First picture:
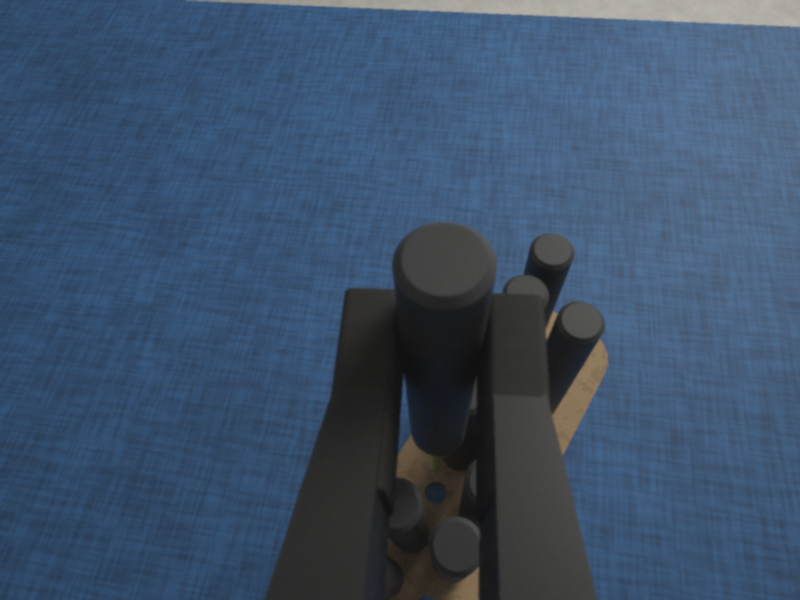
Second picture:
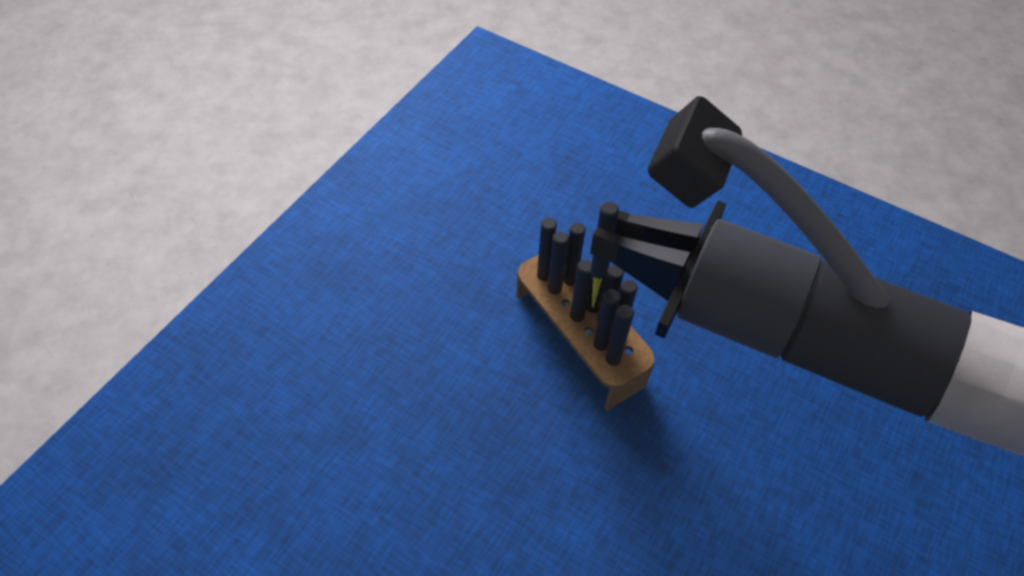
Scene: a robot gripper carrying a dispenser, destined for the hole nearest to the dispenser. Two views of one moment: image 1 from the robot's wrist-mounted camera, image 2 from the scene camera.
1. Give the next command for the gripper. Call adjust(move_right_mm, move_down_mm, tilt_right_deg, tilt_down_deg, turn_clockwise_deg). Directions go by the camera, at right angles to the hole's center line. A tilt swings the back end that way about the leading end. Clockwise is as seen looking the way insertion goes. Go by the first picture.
adjust(-0.5, 0.7, -1, 1, 0)
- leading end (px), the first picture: (436, 471)
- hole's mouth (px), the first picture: (435, 492)
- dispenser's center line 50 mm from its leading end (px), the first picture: (438, 411)
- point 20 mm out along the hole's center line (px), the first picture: (434, 481)
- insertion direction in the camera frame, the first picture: [0.06, 0.47, 0.88]
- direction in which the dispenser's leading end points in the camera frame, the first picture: [0.04, 0.49, 0.87]
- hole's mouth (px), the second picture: (588, 330)
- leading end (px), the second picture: (592, 306)
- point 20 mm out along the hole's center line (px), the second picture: (591, 315)
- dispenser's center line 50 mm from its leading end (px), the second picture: (600, 261)
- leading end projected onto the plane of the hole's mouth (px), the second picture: (588, 329)
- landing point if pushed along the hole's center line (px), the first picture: (437, 490)
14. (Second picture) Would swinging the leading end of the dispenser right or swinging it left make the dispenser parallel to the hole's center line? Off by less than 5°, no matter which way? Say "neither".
neither
